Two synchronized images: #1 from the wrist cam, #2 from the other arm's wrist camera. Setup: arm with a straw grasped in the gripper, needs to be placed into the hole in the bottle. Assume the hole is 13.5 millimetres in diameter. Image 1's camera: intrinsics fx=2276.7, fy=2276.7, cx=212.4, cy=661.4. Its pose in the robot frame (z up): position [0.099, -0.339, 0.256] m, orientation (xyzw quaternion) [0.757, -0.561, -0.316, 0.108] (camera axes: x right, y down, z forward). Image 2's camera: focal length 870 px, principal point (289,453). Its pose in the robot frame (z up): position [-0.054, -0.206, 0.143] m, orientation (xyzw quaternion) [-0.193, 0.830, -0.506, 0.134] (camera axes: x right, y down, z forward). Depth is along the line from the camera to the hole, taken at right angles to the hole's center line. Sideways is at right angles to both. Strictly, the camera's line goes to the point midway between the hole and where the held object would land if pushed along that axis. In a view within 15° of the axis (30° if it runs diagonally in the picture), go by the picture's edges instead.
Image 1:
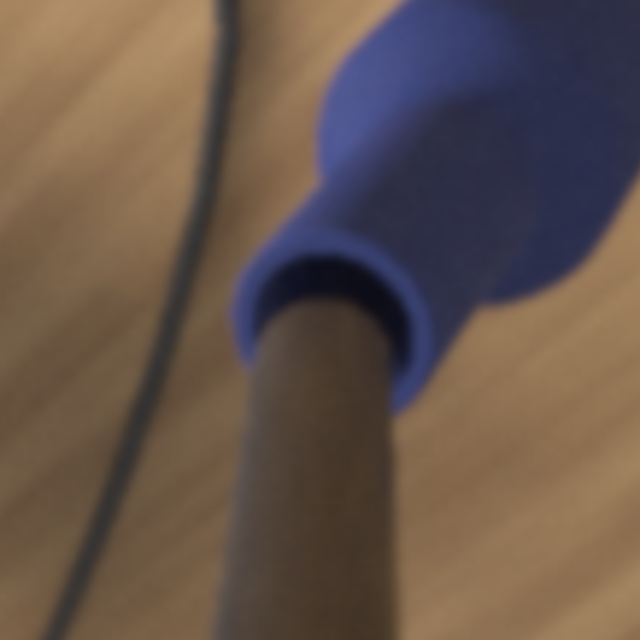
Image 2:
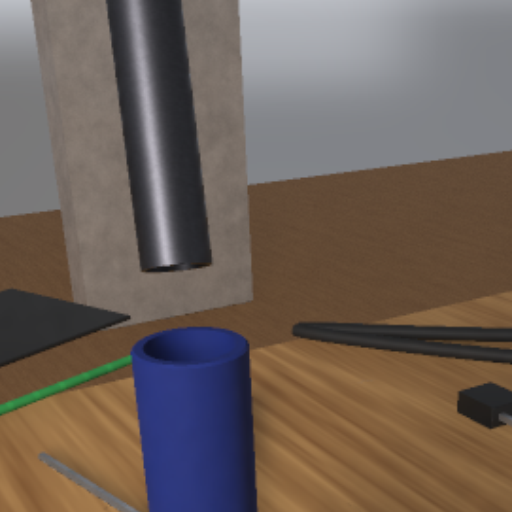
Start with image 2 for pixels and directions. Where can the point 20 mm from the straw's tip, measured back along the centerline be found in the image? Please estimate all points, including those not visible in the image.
(158,122)
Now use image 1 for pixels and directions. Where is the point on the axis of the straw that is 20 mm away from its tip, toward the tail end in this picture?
(317,454)
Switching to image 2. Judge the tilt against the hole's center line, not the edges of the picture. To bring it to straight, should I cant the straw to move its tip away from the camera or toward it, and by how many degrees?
Tip away from the camera, 20.0°
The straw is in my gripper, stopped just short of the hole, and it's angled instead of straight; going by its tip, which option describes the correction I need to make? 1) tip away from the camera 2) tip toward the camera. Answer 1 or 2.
1
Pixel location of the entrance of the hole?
(189,344)
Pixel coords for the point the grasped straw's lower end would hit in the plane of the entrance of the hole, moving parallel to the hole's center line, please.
(183,337)
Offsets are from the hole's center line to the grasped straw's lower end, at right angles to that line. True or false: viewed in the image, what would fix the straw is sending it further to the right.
True
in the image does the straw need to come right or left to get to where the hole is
right
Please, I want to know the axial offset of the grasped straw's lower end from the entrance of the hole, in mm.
10.4 mm
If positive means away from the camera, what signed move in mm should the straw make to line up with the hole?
-3.3 mm
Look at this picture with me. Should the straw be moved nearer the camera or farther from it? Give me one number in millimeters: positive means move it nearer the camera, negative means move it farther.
+3.3 mm
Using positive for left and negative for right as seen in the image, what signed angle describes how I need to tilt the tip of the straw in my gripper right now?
2.2°
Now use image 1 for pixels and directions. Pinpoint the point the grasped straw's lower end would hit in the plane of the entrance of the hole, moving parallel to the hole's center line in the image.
(365,312)
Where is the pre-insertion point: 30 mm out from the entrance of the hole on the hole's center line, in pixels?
(193,511)
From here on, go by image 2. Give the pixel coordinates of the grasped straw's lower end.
(176,267)
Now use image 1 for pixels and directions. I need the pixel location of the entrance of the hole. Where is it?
(332,332)
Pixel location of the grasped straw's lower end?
(322,368)
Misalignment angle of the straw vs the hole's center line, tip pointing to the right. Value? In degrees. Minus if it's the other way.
-9.0
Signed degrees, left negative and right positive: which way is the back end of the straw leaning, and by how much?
+9.0°
